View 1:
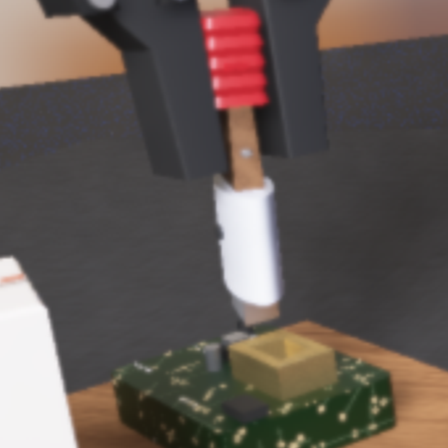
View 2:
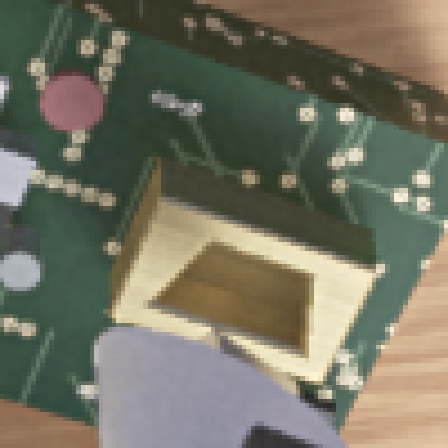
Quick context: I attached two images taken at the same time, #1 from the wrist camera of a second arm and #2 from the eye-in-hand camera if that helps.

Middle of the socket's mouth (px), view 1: (279, 346)
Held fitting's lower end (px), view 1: (256, 313)
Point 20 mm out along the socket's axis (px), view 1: (266, 258)
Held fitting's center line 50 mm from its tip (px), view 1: (231, 79)
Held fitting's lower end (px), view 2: (228, 380)
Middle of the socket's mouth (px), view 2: (243, 294)
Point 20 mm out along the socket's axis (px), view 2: (250, 415)
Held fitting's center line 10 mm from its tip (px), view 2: (237, 442)
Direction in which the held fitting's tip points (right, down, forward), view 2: [-0.10, -0.58, 0.81]
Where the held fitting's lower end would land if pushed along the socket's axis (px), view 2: (225, 329)
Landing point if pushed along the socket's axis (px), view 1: (263, 351)
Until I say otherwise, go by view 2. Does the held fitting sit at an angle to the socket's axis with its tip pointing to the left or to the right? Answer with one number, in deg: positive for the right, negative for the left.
-3
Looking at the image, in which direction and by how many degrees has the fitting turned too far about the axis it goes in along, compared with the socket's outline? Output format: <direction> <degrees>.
clockwise 18
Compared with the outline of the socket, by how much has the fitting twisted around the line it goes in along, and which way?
Clockwise, 18°.
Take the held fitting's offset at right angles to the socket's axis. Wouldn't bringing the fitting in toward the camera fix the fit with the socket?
Yes
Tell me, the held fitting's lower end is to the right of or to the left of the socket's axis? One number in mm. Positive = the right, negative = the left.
-1.8
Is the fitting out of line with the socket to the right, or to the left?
left
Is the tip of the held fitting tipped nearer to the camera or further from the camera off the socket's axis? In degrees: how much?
0°
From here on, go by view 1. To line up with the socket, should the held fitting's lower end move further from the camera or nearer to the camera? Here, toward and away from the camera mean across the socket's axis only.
Further
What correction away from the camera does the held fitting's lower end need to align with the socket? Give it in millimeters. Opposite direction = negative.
1.8
